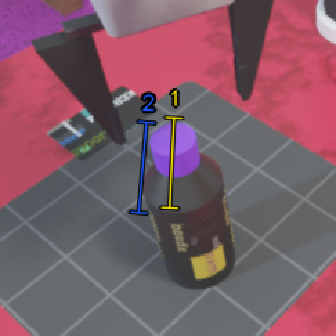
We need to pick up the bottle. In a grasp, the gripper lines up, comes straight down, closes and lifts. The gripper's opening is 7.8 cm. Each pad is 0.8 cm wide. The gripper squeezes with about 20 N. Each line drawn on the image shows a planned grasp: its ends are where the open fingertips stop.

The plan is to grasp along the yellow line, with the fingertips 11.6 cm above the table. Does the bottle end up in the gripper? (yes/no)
yes
